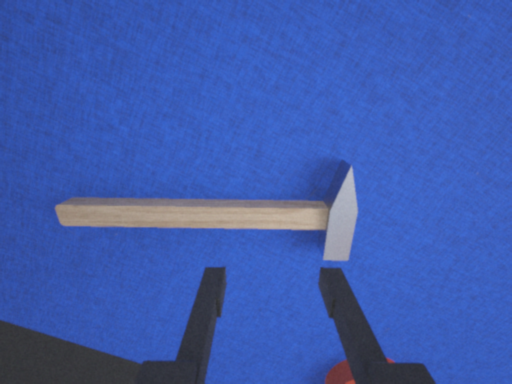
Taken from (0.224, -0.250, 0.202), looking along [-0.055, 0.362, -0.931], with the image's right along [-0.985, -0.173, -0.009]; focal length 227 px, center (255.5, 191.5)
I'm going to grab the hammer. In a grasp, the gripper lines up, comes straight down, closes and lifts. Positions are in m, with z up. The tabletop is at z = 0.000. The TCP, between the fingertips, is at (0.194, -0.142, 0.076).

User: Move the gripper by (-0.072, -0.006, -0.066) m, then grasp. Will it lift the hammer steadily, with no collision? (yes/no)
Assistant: yes

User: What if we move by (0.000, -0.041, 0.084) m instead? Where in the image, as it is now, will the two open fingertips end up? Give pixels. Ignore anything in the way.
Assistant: (206, 370) and (432, 372)

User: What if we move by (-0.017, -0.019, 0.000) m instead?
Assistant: (255, 256) and (351, 257)
